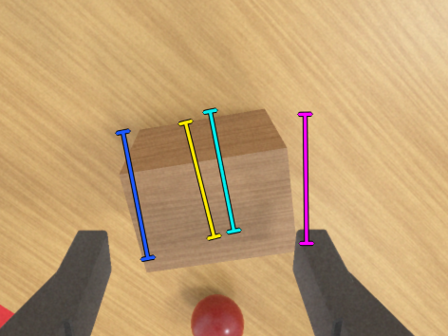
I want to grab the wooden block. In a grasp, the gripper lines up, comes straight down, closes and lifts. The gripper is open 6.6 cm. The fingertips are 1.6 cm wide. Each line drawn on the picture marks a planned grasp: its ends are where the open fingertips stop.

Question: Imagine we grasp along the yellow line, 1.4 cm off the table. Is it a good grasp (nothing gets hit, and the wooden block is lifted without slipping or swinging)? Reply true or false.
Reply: true
